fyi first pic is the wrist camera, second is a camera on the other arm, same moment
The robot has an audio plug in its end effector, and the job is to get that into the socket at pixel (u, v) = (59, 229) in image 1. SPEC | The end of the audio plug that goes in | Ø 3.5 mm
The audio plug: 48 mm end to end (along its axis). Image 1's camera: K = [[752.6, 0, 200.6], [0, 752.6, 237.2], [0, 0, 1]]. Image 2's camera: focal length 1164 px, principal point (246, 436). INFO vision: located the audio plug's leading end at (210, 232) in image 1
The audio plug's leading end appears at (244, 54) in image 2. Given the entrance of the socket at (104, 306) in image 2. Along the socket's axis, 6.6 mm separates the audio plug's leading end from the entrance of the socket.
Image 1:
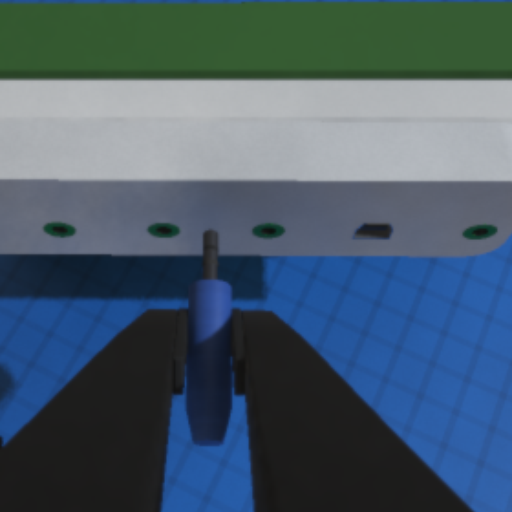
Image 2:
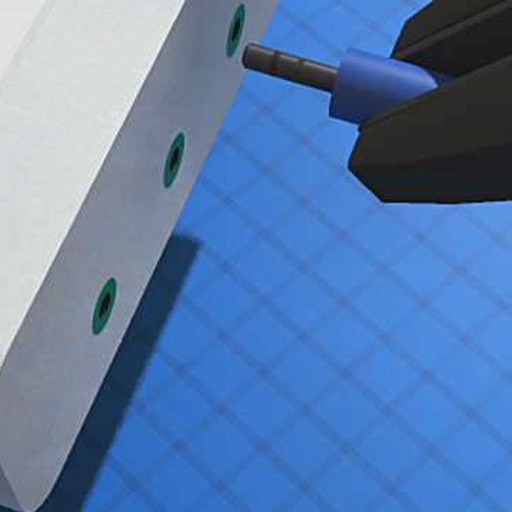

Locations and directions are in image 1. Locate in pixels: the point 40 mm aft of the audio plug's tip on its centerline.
(208, 403)
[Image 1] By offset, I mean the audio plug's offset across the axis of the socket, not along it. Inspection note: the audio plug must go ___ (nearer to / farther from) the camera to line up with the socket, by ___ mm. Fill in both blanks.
Farther from, 16.9 mm
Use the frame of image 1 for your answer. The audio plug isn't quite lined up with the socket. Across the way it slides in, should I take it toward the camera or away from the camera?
away
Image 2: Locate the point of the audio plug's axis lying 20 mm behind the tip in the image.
(381, 94)
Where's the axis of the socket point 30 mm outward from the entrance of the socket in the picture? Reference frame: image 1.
(46, 344)
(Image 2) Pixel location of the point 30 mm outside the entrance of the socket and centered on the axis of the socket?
(310, 373)
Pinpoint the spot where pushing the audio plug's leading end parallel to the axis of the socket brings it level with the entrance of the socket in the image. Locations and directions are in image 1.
(210, 207)
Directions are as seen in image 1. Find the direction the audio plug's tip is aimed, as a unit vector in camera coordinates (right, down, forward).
[0.02, -0.89, 0.45]
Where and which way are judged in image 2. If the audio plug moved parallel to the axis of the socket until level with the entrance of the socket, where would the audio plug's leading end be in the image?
(200, 41)
